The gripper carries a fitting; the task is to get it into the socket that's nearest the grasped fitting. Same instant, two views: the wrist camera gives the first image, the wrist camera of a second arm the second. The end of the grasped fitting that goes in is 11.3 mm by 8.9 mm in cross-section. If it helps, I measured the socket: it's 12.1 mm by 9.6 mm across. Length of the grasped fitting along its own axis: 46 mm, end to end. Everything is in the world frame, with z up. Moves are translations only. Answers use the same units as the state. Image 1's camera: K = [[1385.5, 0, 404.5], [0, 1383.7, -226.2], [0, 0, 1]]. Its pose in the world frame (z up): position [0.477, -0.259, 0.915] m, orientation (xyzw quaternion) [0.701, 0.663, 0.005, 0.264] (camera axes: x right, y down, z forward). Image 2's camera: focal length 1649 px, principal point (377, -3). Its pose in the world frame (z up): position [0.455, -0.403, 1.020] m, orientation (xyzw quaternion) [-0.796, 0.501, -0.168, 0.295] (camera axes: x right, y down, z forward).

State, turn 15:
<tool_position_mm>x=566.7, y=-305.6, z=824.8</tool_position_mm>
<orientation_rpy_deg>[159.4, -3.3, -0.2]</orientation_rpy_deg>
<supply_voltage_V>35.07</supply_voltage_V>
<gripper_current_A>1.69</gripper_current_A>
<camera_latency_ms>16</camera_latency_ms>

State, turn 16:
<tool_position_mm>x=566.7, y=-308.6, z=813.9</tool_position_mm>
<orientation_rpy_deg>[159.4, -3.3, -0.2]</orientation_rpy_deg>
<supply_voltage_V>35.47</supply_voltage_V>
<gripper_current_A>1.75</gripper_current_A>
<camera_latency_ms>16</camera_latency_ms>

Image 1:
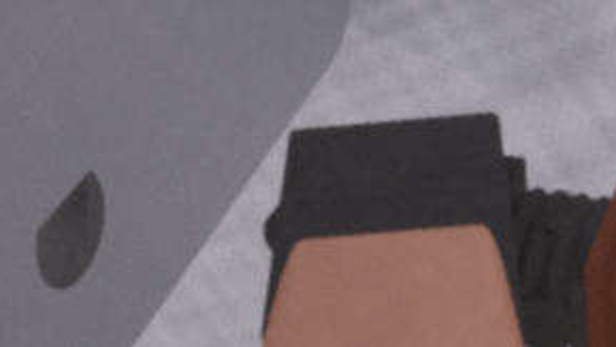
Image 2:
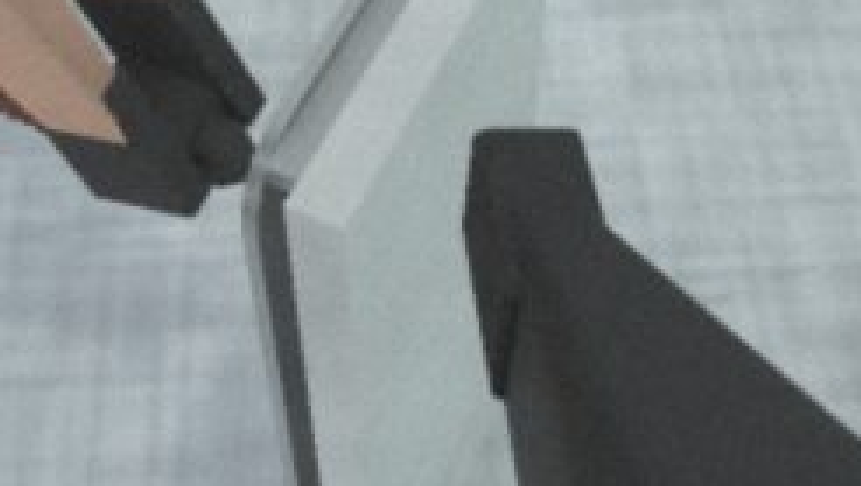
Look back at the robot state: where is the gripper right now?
x=566.7, y=-308.6, z=813.9
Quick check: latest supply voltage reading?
35.47 V
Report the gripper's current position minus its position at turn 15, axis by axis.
x=0.0, y=-3.0, z=-10.9
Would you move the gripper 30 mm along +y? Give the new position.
x=566.7, y=-278.6, z=813.9
